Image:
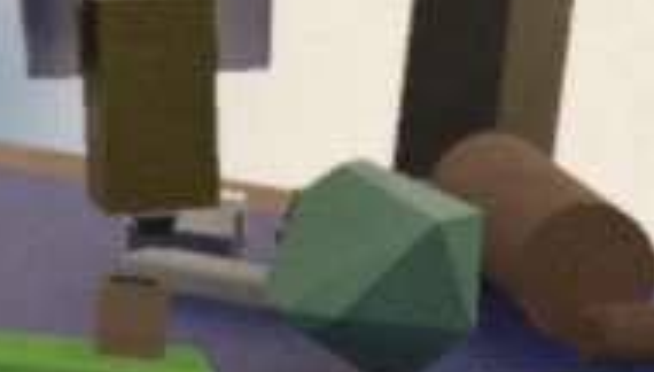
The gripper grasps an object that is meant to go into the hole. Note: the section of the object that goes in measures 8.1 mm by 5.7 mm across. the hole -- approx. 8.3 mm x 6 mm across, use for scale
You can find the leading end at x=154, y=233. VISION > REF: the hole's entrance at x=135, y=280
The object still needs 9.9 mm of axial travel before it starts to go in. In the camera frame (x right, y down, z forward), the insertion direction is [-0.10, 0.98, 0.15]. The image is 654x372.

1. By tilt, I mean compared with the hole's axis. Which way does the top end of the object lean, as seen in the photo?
Left
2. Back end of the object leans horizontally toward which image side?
Left
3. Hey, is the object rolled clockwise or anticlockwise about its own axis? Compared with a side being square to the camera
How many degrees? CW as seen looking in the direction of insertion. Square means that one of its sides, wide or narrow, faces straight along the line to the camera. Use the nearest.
Can't tell exactly from this view: probably between 6 degrees clockwise and 31 degrees anticlockwise. A closer look or another angle would help.
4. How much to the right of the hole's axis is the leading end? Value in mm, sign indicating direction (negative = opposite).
2.6
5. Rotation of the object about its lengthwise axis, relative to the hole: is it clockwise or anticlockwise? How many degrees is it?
Hard to tell from this view: probably between 1 degree clockwise and 36 degrees anticlockwise. I'd look again from closer, or from another side.
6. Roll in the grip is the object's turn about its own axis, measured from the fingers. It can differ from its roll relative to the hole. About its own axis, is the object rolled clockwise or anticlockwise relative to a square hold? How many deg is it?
Can't tell exactly from this view: somewhere between 2 degrees clockwise and 35 degrees anticlockwise. A closer look or another angle would help.
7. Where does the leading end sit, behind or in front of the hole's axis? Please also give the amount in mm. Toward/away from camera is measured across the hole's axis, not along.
Can't tell exactly from this view: probably between 10.0 mm in front and 5.0 mm behind. A closer look or another angle would help.
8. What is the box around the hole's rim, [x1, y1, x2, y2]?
[111, 275, 159, 285]
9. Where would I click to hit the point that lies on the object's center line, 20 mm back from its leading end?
x=150, y=125
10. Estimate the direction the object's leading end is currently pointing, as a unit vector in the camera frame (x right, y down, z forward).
[0.04, 0.99, 0.15]
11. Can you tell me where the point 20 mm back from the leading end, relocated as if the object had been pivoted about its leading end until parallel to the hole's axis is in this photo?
x=166, y=125
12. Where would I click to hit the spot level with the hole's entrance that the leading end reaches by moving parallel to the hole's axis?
x=148, y=286
